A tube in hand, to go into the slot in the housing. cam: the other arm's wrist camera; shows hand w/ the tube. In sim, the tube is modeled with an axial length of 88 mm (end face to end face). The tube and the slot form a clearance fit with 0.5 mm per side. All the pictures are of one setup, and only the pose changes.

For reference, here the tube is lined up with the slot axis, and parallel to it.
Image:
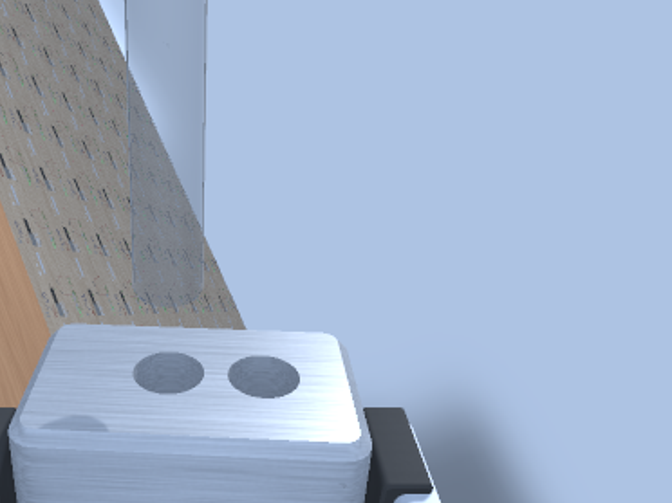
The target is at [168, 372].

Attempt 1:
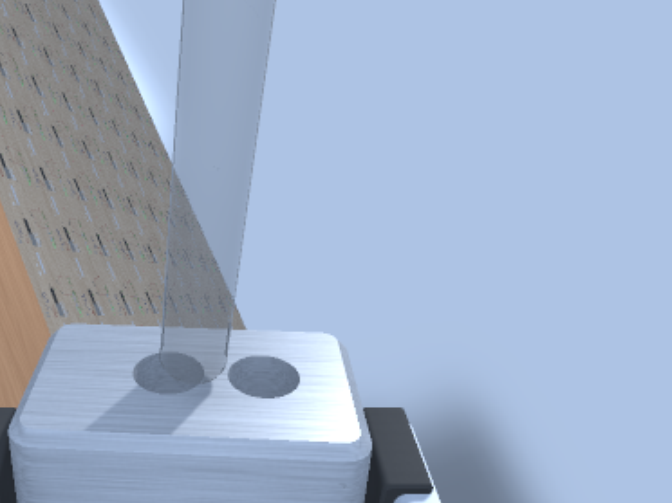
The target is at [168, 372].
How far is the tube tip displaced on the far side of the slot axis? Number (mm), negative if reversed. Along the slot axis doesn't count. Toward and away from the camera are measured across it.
-0.8
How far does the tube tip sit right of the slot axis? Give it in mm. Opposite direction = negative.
+4.0
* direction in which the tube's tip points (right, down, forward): [-0.07, 0.83, 0.55]
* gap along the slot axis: 2.4 mm

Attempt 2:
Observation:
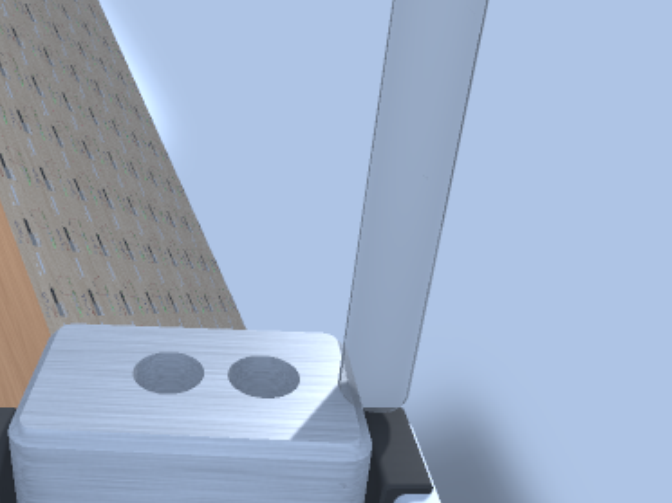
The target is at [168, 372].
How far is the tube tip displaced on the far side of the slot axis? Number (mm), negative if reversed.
-0.9
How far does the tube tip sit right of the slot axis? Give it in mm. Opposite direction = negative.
+33.1
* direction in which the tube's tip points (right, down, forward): [-0.02, 0.90, 0.45]
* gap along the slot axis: 0.4 mm

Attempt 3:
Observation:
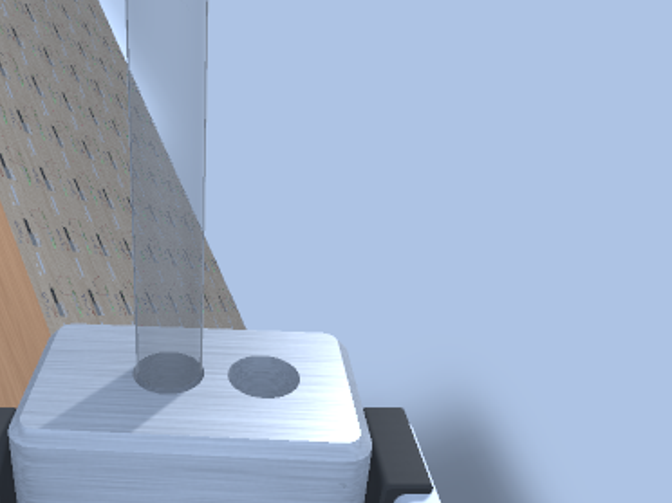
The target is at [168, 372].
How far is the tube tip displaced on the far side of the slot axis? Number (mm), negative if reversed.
+0.1
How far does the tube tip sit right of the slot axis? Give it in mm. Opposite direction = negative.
+0.1
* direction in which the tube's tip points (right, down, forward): [-0.01, 0.91, 0.41]
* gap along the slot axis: 0.2 mm

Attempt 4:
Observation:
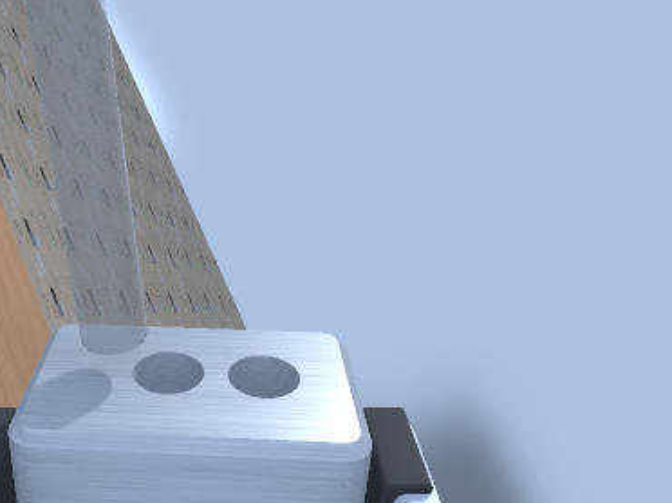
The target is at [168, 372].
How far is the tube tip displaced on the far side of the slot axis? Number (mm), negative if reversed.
+1.9
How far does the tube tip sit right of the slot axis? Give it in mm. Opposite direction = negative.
-8.7
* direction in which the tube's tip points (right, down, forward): [0.09, 0.94, 0.34]
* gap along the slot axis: 5.4 mm

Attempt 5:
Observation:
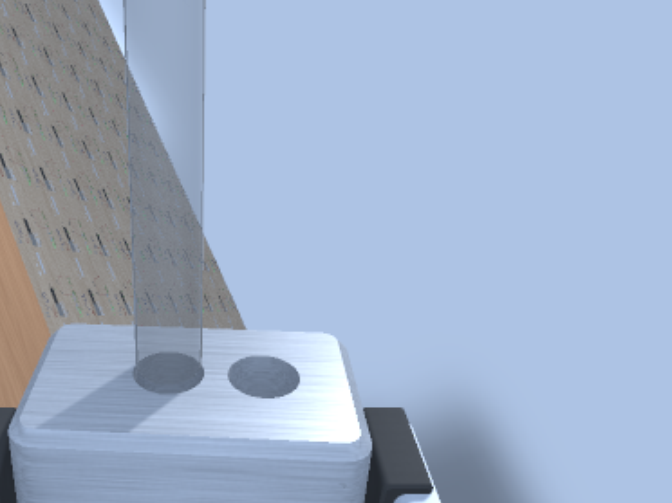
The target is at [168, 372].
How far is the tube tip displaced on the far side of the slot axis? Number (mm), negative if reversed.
+0.4
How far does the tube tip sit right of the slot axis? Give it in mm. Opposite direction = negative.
+0.1
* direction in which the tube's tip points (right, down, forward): [0.00, 0.92, 0.40]
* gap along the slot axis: 0.7 mm

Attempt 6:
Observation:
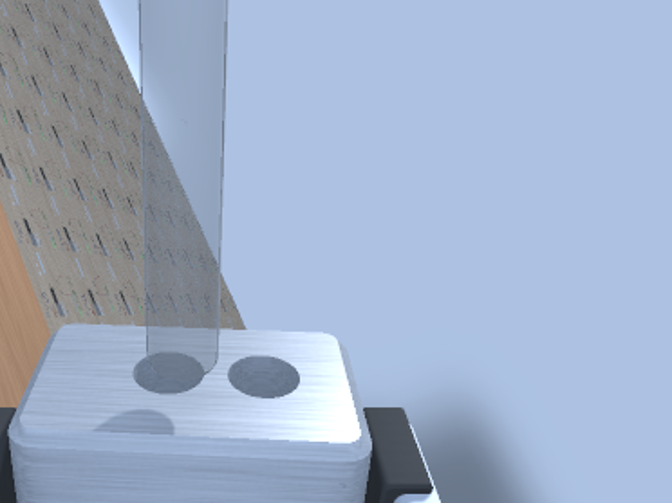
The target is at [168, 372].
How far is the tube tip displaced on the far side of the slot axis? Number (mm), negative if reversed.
-7.2
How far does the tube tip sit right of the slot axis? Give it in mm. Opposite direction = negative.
+2.2
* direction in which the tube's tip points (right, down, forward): [-0.01, 0.91, 0.41]
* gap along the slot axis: 7.1 mm

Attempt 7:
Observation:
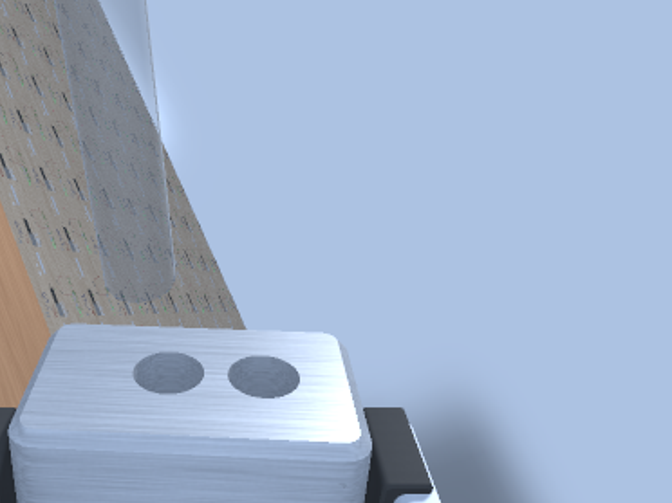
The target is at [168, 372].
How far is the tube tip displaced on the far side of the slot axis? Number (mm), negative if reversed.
-1.6
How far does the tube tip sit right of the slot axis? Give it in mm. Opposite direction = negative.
-4.2
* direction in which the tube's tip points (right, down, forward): [0.08, 0.84, 0.54]
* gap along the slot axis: 17.8 mm
